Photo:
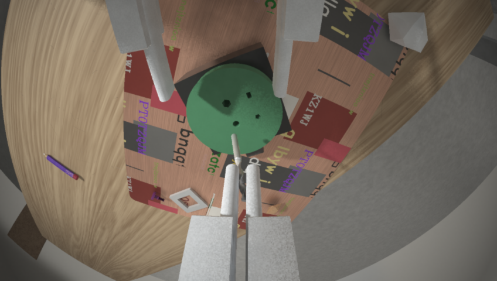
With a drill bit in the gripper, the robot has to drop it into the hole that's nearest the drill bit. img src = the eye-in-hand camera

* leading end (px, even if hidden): (234, 135)
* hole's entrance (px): (236, 124)
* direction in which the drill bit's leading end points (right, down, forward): [-0.15, -0.62, 0.77]
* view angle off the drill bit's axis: 38°
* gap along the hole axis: 19.0 mm
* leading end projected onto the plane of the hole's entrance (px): (235, 123)
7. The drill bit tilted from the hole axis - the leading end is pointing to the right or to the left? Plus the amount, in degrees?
9° left
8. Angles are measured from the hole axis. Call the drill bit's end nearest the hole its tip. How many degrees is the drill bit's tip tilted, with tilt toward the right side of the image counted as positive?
-9°
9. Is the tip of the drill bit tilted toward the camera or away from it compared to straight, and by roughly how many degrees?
Toward the camera, 4°
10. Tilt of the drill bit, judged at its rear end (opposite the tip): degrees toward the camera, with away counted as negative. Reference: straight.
-4°
